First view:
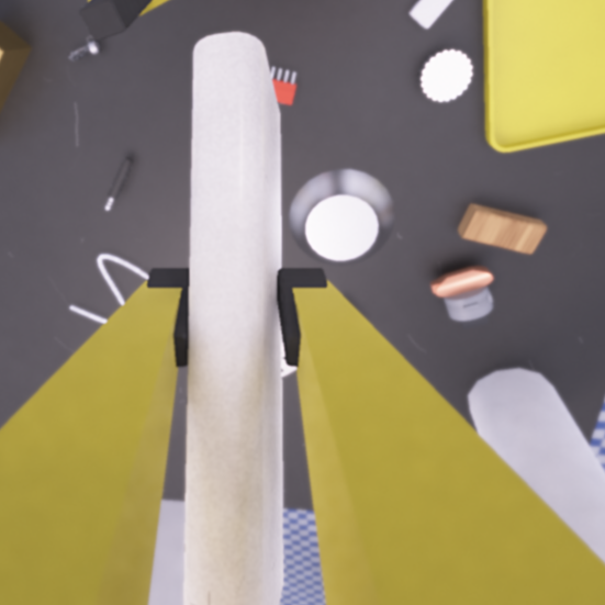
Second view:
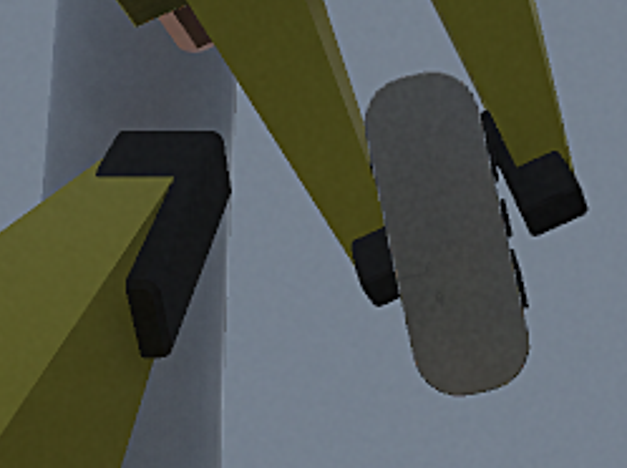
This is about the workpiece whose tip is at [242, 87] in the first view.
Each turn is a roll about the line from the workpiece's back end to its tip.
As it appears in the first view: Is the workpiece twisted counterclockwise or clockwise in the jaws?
Counterclockwise

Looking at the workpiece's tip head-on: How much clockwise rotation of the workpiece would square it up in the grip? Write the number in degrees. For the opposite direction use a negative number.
-12

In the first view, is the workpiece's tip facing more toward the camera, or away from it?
Away

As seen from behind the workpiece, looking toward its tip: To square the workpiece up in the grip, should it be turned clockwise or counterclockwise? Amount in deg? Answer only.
Clockwise, 12°

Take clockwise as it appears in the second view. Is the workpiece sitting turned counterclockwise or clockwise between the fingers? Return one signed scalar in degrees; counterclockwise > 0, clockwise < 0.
-12
